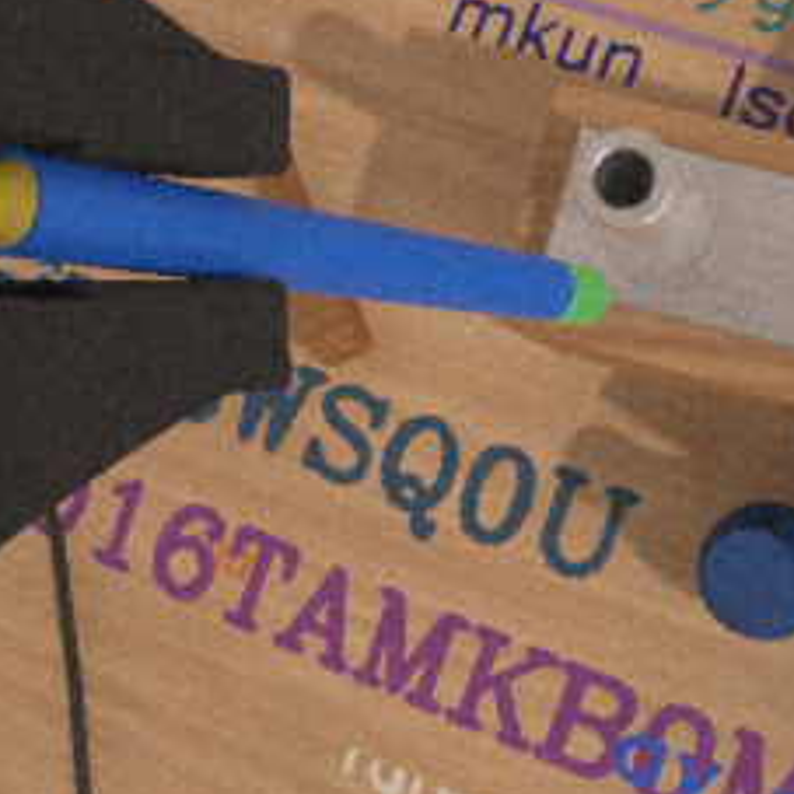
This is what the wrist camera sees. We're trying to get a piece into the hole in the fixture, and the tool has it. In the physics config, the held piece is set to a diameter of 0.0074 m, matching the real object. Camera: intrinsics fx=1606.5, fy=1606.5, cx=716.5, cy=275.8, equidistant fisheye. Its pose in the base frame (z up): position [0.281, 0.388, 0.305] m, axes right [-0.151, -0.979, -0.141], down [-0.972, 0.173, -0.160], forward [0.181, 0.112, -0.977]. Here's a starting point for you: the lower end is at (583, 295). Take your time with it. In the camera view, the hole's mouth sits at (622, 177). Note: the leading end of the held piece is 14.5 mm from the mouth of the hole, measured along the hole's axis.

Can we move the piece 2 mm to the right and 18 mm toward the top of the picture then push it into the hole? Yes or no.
No. Tilt the piece's tail end 10.3 degrees to the right and 4.7 degrees toward the top of the picture, pivoting on its lower end. Then make that move, and guide it straight in.
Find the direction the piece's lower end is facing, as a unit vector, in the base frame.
[0.05, -0.19, -0.98]
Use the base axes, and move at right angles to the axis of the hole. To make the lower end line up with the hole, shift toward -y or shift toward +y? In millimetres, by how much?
-y, 4 mm
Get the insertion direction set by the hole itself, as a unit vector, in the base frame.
[0.00, 0.00, -1.00]
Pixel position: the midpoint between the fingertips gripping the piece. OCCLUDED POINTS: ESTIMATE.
(240, 229)
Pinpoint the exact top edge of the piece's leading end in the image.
(583, 273)
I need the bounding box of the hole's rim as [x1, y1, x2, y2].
[592, 147, 652, 208]
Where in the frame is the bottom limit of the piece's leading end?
(584, 316)
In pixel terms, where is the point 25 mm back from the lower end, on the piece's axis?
(493, 280)
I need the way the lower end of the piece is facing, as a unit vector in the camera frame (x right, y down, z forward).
[0.31, 0.07, 0.95]
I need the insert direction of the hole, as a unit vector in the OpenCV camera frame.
[0.14, 0.16, 0.98]
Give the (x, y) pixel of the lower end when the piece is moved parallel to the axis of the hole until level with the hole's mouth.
(607, 311)
